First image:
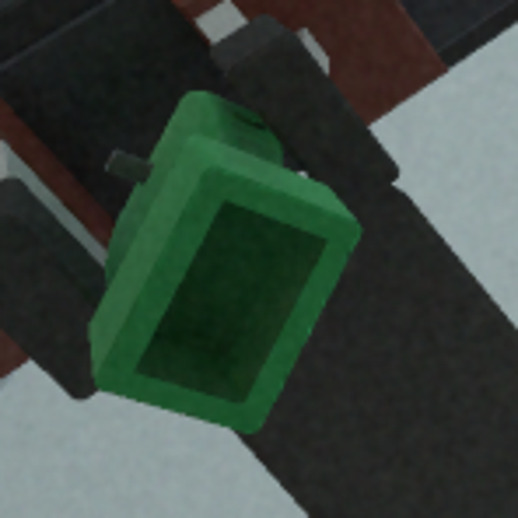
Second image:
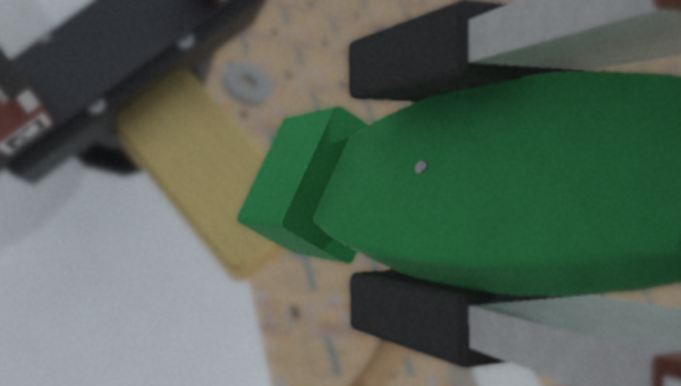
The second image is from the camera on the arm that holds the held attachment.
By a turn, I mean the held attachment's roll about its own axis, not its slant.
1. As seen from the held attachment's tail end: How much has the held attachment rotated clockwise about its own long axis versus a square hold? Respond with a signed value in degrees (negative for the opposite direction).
28

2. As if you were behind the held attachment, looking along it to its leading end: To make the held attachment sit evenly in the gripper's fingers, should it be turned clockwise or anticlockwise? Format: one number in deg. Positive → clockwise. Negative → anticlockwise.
-28

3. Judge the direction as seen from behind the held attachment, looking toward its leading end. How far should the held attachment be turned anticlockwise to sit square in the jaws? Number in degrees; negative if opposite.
28
